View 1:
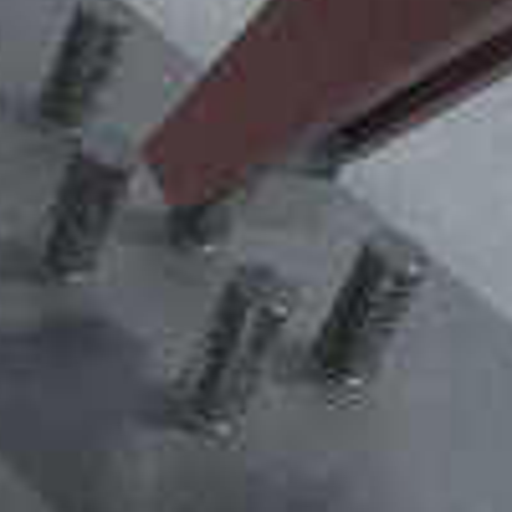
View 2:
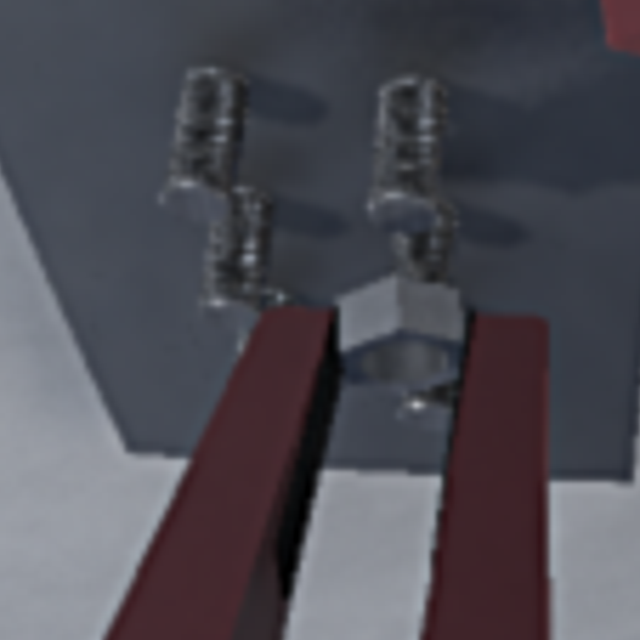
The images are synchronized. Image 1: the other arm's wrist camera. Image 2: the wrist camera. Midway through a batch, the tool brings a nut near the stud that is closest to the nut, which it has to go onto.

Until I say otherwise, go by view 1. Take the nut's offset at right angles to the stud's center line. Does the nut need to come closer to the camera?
Yes.
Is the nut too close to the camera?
No.
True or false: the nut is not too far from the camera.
False
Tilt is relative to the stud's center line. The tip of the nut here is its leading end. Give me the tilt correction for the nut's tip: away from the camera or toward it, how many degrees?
Toward the camera, 7°
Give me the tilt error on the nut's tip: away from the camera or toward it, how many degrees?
Away from the camera, 7°
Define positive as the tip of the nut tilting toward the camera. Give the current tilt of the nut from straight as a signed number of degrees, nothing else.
-7
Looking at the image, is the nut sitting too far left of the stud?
Yes
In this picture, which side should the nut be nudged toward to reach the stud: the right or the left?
It should be nudged toward the right.
